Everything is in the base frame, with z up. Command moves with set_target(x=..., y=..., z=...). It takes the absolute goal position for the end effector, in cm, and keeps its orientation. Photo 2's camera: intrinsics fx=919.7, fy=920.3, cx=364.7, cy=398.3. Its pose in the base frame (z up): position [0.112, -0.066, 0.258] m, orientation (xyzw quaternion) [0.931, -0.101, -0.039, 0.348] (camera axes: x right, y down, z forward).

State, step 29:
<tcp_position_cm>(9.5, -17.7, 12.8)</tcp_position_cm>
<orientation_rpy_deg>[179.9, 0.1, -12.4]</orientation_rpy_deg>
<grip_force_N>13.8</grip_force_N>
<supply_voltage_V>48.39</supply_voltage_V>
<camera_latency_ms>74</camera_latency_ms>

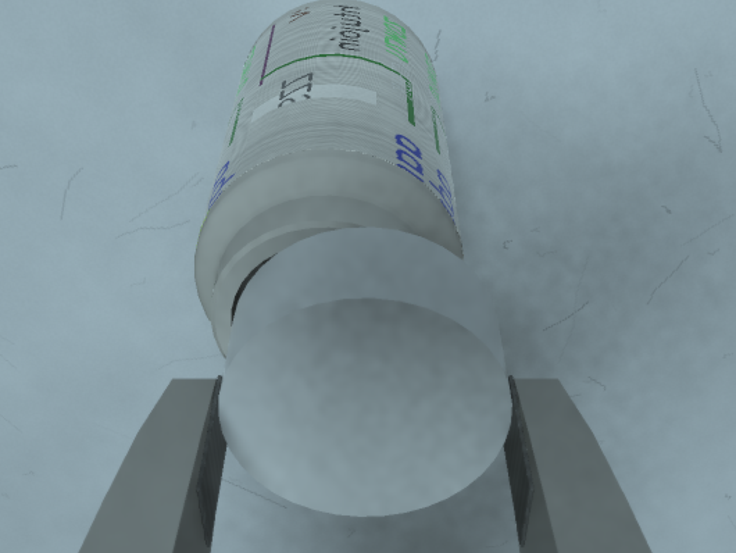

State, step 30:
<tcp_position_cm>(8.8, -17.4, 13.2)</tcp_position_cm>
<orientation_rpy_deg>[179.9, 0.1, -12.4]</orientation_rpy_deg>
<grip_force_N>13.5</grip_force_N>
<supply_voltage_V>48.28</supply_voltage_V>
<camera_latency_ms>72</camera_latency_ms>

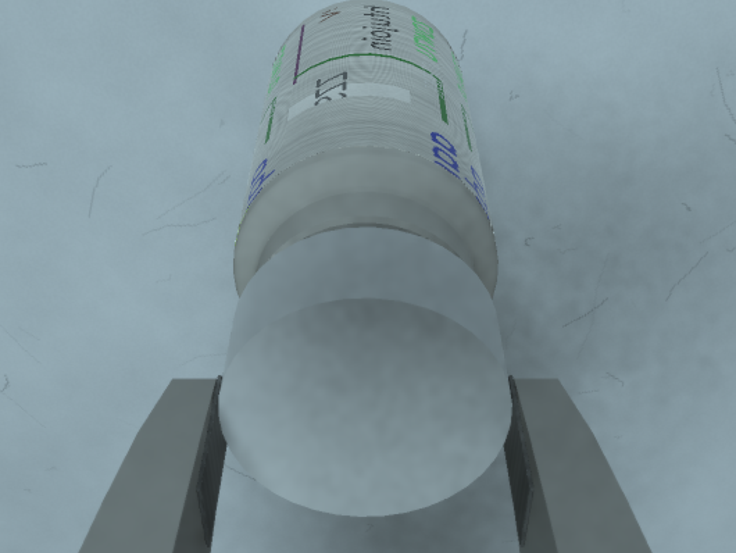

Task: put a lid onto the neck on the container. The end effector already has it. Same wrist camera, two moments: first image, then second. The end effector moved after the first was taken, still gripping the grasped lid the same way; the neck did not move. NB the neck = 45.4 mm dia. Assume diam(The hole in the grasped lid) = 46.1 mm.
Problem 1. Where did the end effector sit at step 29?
(9.5, -17.7, 12.8)

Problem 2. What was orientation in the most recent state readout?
[179.9, 0.1, -12.4]

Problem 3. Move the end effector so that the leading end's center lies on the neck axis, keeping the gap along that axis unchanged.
set_target(x=8.8, y=-17.4, z=13.2)

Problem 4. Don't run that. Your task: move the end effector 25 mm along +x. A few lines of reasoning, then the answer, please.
Now at (8.8, -17.4, 13.2)
Move by (2.5, 0.0, 0.0)
x: 8.8 + 2.5 = 11.3
y: -17.4 + 0.0 = -17.4
z: 13.2 + 0.0 = 13.2
=> set_target(x=11.3, y=-17.4, z=13.2)
